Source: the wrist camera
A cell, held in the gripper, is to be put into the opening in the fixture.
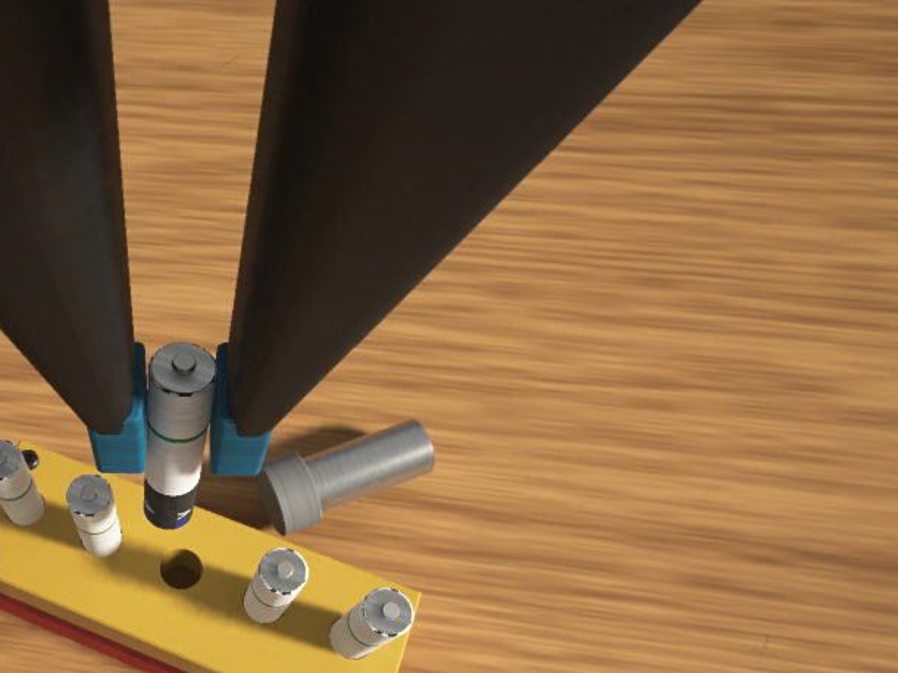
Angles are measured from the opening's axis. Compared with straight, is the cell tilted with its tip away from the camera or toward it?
It's tilted with its tip toward the camera.
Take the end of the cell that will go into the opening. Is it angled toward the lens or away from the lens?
Toward the lens
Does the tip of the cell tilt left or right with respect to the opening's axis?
Left
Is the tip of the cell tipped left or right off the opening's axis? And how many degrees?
3° left
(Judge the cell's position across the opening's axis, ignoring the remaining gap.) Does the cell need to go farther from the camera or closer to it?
Closer to the camera, by 3 mm.
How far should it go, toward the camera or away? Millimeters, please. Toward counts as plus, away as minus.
+3 mm
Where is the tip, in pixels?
(168,508)
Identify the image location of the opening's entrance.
(181,568)
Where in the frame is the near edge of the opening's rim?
(180,589)
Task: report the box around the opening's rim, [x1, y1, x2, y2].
[159, 548, 202, 589]
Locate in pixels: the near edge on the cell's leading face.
(167,529)
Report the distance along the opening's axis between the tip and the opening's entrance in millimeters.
35 mm
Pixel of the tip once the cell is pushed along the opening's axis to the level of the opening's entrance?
(168,558)
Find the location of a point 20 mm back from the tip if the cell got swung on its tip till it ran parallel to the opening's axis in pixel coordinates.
(168,467)
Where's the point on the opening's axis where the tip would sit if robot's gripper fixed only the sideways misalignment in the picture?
(184,521)
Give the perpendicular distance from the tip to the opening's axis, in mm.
4
